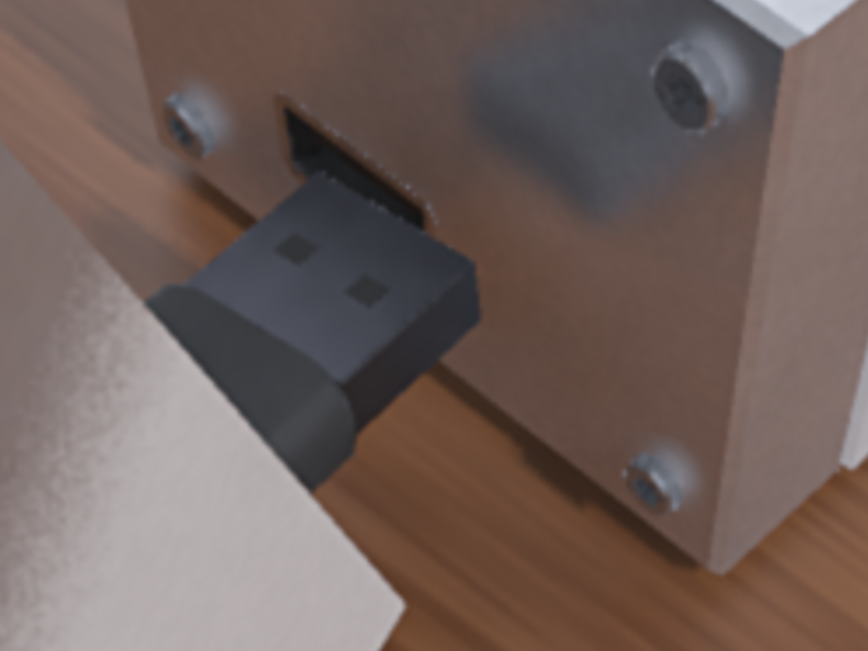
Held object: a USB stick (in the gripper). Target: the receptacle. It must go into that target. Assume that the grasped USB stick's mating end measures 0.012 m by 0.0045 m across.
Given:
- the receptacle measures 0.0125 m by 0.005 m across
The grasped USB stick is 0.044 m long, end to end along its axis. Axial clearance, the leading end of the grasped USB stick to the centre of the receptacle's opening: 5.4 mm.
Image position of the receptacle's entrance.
[357, 187]
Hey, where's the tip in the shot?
[401, 244]
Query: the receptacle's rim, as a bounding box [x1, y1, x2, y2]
[282, 102, 429, 271]
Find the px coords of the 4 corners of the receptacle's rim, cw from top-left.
[282, 102], [425, 210], [429, 271], [292, 166]
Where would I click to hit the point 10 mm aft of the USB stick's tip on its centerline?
[288, 345]
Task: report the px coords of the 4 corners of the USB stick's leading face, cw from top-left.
[317, 167], [478, 259], [484, 320], [330, 231]
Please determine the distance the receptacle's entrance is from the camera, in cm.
12.6 cm
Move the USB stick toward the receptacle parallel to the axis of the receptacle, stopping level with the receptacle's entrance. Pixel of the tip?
[466, 196]
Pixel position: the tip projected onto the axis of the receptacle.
[295, 232]
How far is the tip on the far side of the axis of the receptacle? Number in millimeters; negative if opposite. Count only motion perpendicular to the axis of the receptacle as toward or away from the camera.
-10.9
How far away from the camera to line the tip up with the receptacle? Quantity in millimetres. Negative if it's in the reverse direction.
+10.9
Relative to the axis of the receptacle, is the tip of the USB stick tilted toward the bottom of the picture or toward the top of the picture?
Up
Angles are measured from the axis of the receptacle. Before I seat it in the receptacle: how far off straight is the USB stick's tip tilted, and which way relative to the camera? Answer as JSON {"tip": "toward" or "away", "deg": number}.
{"tip": "away", "deg": 3.2}
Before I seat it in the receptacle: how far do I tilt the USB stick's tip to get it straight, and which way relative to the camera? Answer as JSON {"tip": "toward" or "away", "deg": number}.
{"tip": "toward", "deg": 3.2}
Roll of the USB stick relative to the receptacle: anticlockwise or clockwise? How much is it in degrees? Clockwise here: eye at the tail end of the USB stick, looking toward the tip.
4.5° anticlockwise
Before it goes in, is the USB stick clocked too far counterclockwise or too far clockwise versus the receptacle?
counterclockwise
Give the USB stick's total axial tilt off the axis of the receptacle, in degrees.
4.8
